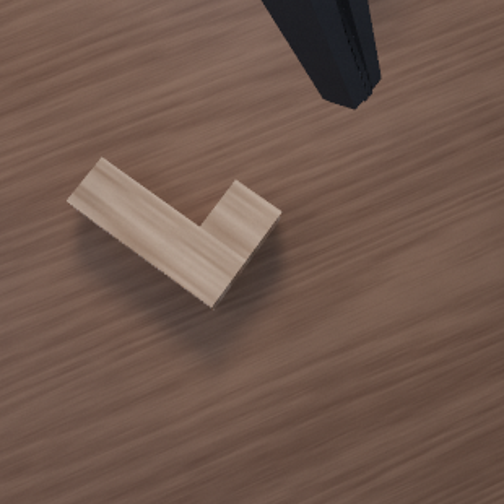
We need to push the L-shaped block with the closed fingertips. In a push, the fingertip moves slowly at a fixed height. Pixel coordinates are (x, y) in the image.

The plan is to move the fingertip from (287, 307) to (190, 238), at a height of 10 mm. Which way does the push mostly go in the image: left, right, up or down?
left

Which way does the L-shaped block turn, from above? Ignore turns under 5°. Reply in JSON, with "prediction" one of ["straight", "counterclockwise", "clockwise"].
{"prediction": "straight"}
